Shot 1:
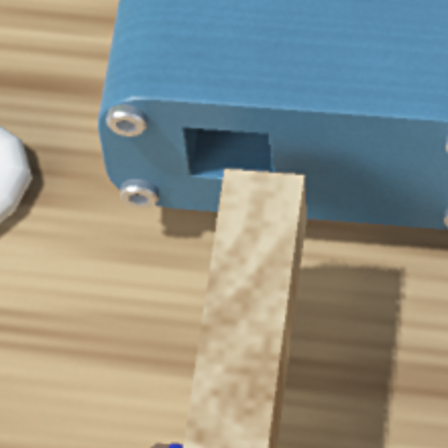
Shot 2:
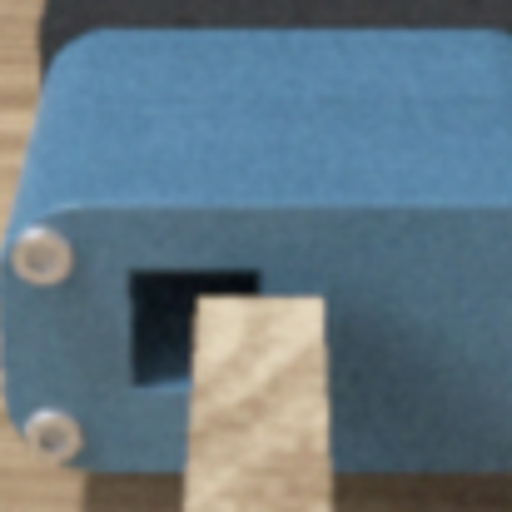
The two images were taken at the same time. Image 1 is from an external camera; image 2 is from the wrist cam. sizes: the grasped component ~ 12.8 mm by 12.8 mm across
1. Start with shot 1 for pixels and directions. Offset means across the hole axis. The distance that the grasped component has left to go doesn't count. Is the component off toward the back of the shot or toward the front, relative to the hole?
Toward the front
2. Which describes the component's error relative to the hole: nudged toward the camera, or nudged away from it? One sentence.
It's nudged toward the camera.
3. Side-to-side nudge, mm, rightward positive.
-7 mm
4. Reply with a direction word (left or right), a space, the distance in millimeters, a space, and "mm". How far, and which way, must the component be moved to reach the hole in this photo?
left 7 mm
